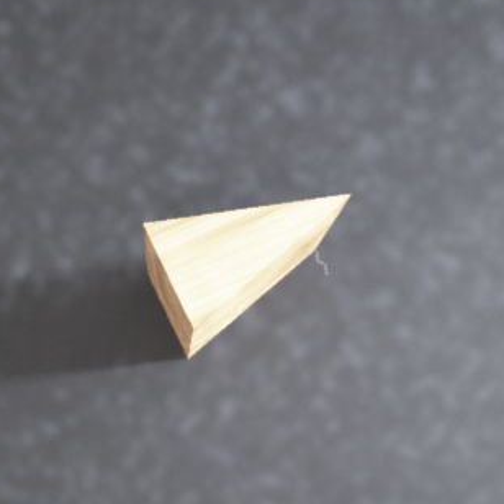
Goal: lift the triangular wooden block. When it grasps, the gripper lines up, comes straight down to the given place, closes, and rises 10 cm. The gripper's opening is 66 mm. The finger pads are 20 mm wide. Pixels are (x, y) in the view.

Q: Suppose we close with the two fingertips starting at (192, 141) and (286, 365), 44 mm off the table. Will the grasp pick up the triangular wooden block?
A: No
